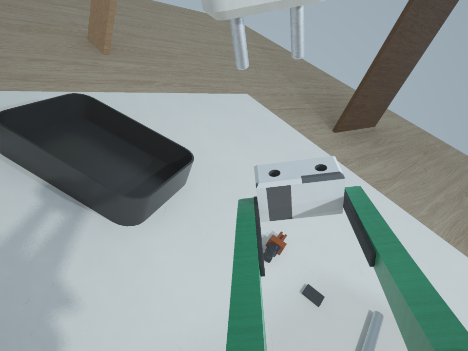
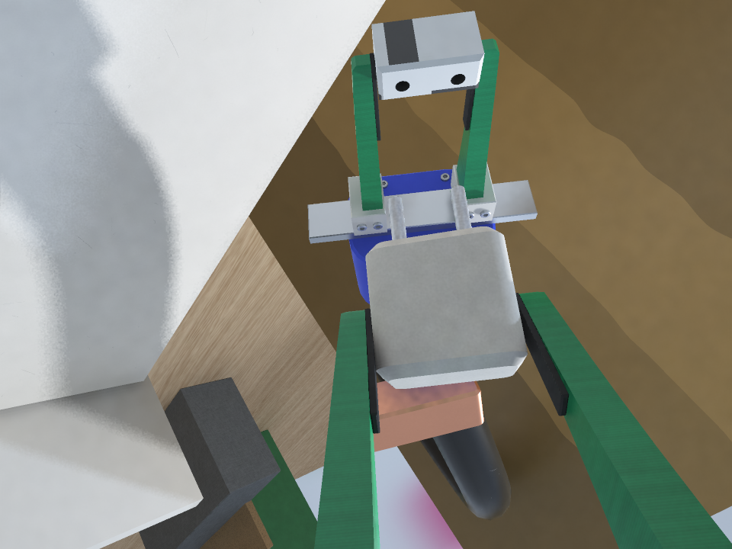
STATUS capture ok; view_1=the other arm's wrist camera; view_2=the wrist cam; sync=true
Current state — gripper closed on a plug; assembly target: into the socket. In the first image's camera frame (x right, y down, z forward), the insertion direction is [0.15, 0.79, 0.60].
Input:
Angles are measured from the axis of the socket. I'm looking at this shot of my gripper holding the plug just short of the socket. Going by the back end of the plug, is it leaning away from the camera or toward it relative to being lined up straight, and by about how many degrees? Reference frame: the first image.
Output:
Toward the camera, 2°
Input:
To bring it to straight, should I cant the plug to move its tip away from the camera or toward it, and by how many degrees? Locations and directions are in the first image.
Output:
Tip toward the camera, 2°
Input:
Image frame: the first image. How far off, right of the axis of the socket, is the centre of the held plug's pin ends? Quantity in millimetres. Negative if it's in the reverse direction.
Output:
-7.9
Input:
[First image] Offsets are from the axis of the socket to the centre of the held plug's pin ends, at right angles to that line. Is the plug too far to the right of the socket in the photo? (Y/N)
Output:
N
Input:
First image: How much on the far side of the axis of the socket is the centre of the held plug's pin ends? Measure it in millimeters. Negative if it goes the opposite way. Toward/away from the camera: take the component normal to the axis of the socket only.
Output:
2.0
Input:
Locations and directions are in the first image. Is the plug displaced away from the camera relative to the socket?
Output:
Yes
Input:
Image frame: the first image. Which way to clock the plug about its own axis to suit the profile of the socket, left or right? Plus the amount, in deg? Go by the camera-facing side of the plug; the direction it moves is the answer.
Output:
6 deg left
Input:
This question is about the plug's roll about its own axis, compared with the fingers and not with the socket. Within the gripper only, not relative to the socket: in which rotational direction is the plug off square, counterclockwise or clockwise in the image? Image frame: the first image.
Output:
Counterclockwise
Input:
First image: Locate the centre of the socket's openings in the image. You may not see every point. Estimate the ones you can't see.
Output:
(297, 170)
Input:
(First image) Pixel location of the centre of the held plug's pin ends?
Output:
(270, 62)
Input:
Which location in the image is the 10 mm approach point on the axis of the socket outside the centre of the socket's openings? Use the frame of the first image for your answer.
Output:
(296, 150)
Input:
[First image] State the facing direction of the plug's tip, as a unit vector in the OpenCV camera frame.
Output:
[0.15, 0.77, 0.62]
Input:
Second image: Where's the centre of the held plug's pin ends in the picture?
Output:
(425, 193)
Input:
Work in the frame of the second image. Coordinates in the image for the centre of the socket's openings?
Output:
(430, 82)
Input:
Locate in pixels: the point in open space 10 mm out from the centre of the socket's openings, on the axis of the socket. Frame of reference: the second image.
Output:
(434, 106)
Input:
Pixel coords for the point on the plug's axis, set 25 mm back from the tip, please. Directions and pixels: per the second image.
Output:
(436, 269)
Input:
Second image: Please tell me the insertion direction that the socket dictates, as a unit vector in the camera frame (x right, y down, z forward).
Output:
[-0.08, -0.92, 0.38]
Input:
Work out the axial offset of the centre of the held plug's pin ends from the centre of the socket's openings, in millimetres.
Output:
44.7
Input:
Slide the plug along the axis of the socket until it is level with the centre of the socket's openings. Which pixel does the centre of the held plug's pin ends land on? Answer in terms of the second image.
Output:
(408, 79)
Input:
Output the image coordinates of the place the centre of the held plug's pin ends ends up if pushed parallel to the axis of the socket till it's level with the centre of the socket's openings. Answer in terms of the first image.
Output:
(278, 168)
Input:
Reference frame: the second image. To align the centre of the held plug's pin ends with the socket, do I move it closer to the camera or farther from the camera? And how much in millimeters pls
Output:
3.9 mm farther
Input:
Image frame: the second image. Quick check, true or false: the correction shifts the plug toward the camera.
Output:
False
